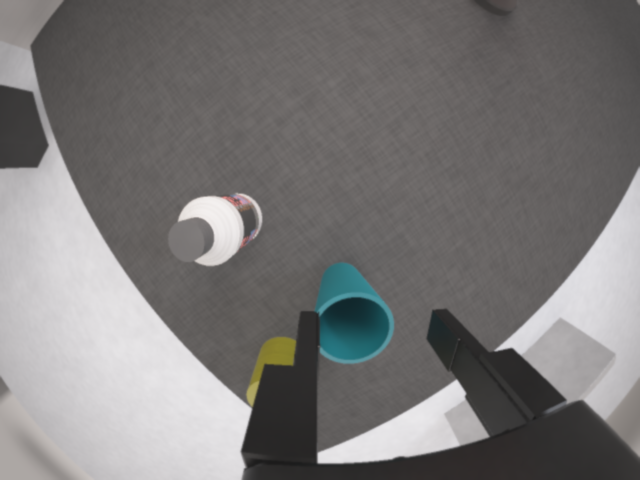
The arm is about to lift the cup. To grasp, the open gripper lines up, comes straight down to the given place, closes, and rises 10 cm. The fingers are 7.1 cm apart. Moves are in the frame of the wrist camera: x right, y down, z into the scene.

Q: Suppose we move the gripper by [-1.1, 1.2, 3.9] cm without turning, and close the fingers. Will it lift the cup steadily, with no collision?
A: Yes

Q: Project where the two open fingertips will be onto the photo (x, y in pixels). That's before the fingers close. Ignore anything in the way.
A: [305, 325] and [396, 325]

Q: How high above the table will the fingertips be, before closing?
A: 10.0 cm

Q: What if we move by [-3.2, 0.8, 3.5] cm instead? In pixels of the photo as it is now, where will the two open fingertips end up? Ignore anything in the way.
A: [275, 321] and [370, 323]

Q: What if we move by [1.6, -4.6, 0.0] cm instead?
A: [346, 251] and [454, 253]

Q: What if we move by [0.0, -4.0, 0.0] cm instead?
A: [319, 262] and [432, 263]

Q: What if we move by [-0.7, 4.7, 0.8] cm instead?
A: [308, 386] and [408, 382]

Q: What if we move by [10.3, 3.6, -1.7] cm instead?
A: [475, 375] and [543, 357]

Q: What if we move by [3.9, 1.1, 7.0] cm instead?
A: [363, 313] and [436, 310]

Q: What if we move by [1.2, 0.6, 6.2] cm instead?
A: [333, 310] and [413, 308]

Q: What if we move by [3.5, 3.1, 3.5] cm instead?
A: [364, 349] and [446, 343]
